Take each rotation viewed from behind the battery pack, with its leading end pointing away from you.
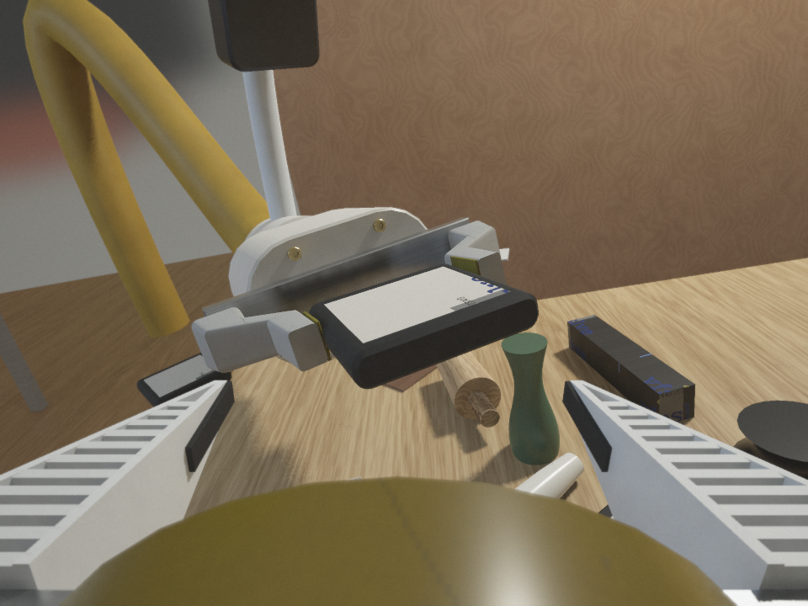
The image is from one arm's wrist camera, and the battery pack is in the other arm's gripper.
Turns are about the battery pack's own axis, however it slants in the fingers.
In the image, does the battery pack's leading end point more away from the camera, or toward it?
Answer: toward
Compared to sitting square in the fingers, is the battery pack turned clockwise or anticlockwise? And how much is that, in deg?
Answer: anticlockwise, 2 degrees
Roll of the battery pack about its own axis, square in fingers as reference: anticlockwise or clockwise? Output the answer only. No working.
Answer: anticlockwise
